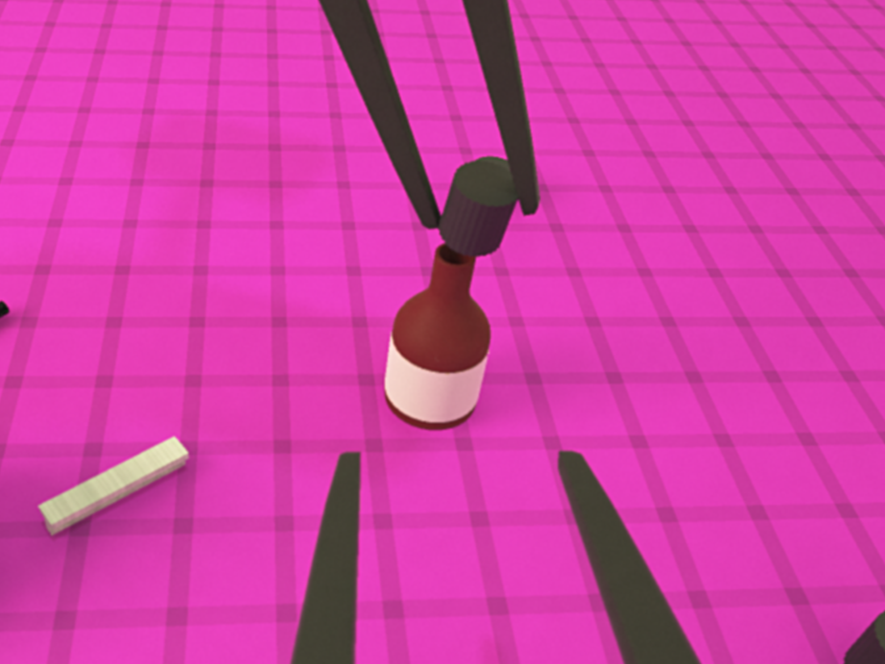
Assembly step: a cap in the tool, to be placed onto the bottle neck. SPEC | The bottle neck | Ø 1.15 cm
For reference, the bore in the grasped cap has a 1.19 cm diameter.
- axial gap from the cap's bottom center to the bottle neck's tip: 9.7 mm
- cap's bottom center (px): [470, 233]

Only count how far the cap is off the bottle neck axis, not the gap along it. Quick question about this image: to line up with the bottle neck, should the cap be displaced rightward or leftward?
It should be displaced leftward.
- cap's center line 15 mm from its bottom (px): [484, 190]

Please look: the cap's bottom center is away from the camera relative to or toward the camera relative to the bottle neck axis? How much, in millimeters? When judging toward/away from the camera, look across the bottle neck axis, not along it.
toward, 3.2 mm

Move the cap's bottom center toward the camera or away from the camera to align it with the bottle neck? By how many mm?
away, 3.2 mm
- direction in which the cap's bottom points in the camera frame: [-0.15, 0.63, 0.77]
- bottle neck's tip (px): [455, 253]
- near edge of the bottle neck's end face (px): [453, 266]

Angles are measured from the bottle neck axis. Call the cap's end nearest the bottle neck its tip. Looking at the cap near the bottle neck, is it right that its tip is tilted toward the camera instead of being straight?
No
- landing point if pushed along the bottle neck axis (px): [464, 262]

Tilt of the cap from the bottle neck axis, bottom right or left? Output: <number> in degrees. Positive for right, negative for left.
-6

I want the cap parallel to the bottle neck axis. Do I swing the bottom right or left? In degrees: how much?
right, 6°
